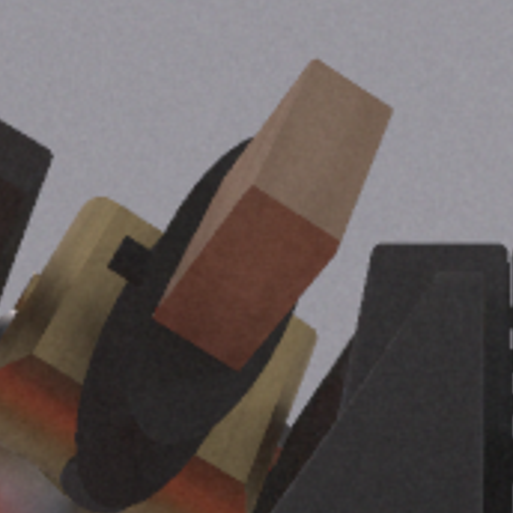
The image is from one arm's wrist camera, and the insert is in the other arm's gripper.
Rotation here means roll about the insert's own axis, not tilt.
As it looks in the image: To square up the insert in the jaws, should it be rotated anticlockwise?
no
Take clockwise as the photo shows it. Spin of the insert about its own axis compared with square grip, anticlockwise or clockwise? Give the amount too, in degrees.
anticlockwise, 4°
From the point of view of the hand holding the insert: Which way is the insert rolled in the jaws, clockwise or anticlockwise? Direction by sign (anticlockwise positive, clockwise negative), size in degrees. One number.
-4
